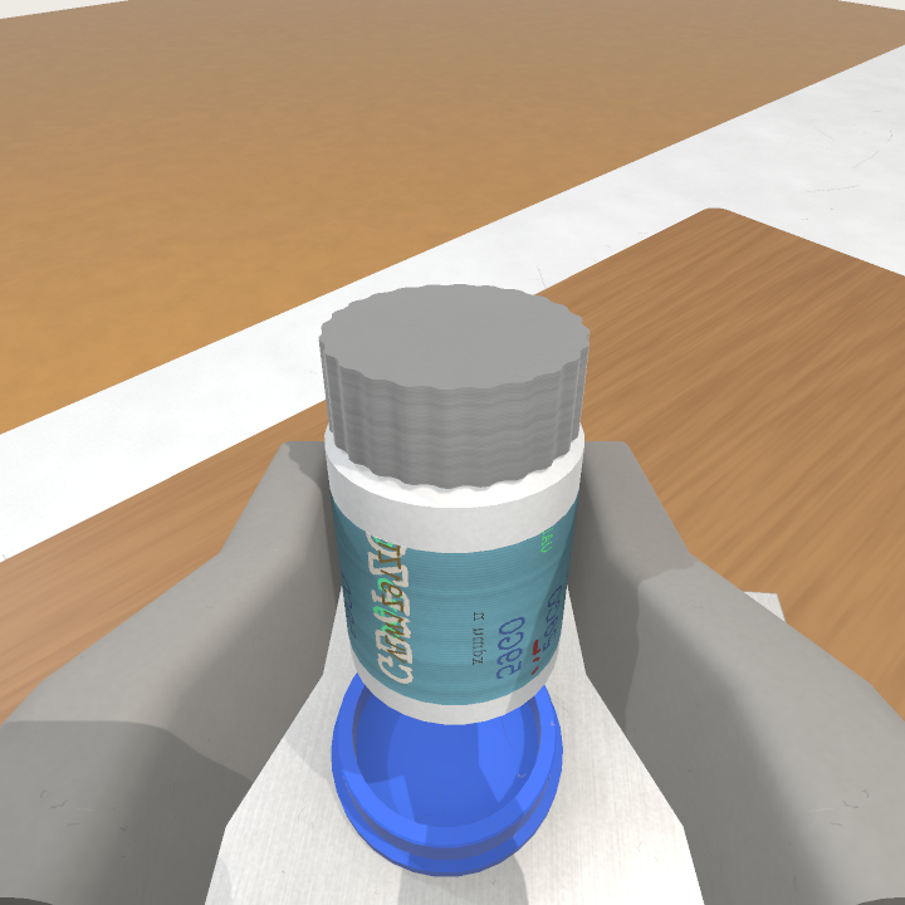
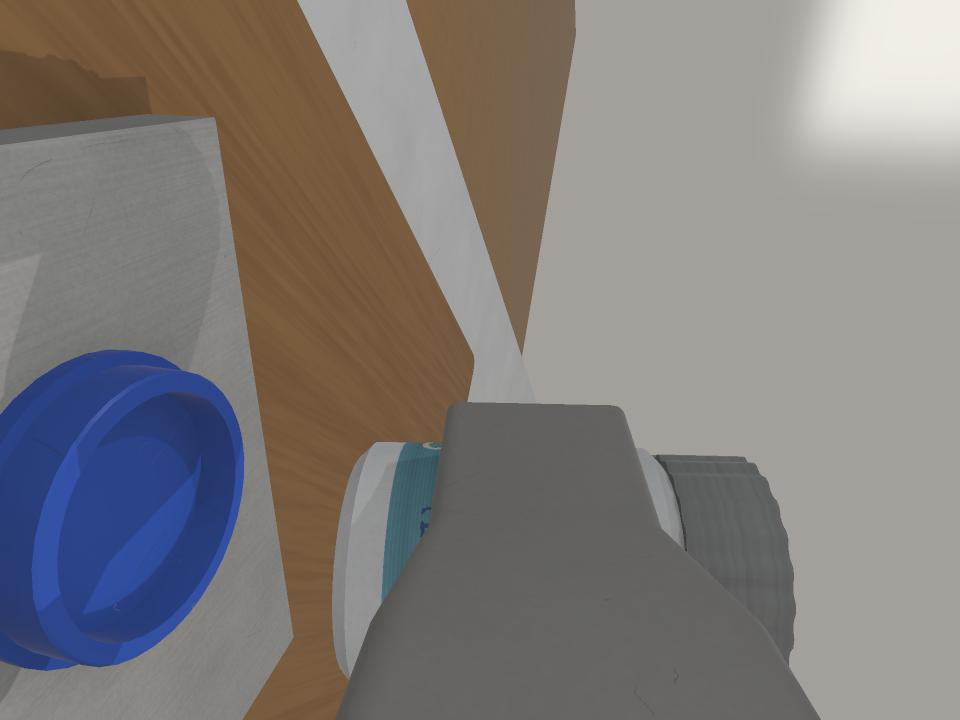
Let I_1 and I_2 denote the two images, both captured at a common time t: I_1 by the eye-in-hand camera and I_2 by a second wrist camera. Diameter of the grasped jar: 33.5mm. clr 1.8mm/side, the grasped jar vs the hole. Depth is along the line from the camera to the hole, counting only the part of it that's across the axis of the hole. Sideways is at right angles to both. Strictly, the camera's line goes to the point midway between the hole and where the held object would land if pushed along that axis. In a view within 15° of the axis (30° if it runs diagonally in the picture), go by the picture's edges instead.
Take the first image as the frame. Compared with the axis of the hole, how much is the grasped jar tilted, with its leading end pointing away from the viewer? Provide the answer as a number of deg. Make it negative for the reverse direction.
-11.8

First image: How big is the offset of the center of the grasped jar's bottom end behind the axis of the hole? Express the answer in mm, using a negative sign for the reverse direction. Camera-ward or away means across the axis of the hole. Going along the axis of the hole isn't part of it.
-0.1

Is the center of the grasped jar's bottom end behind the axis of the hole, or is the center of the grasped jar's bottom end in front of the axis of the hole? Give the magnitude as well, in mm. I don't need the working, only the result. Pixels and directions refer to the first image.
In front, 0.1 mm
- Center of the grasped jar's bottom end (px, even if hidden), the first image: x=454, y=640
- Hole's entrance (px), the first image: x=446, y=722
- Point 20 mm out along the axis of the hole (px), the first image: x=445, y=674
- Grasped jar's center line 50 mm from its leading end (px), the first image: x=454, y=360
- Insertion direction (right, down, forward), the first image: [0.00, 0.72, 0.70]
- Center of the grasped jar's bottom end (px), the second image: x=359, y=559
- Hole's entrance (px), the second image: x=162, y=512
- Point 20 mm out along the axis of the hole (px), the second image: x=281, y=535
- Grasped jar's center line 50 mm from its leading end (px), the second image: x=712, y=569
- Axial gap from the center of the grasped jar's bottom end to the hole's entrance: 31.9 mm
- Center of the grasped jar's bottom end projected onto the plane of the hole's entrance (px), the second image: x=165, y=520
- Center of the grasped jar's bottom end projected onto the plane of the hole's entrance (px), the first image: x=455, y=722
